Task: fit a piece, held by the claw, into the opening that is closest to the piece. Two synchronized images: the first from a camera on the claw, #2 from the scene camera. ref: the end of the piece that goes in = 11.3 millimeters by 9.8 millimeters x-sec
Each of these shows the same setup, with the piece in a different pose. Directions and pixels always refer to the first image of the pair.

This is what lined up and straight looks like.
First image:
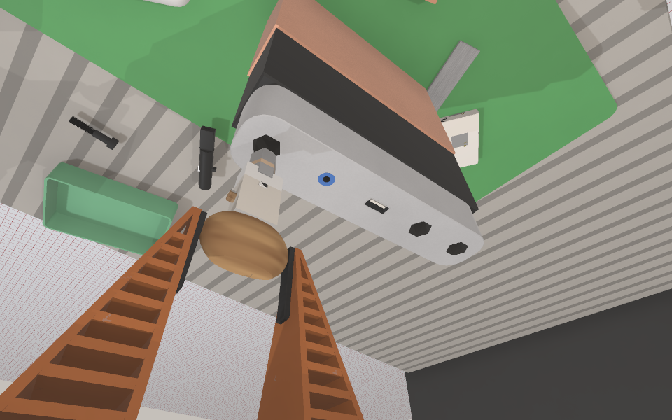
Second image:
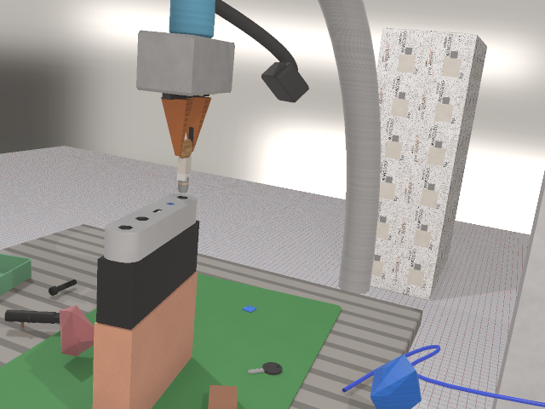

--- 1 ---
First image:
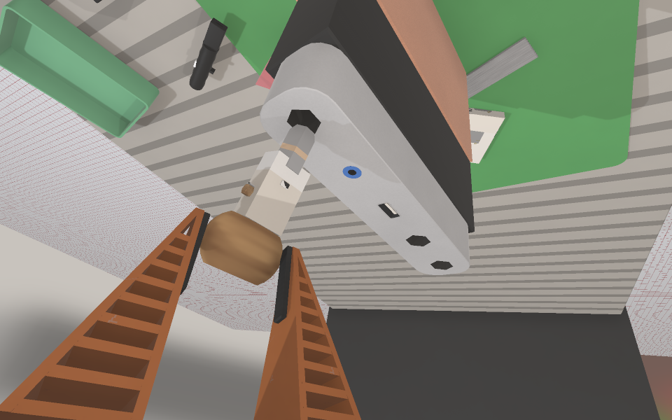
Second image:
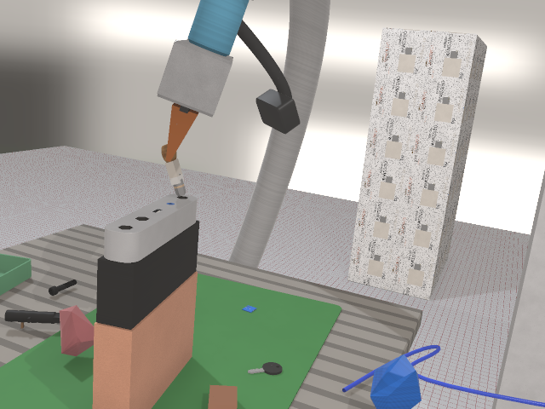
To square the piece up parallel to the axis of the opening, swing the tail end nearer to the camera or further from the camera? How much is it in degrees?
18 degrees nearer
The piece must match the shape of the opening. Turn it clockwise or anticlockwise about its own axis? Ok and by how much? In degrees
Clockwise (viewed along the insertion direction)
2 degrees clockwise
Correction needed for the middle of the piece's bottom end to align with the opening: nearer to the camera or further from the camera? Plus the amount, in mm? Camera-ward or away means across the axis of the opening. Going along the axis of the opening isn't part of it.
1.3 mm nearer
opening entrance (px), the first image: (303, 122)
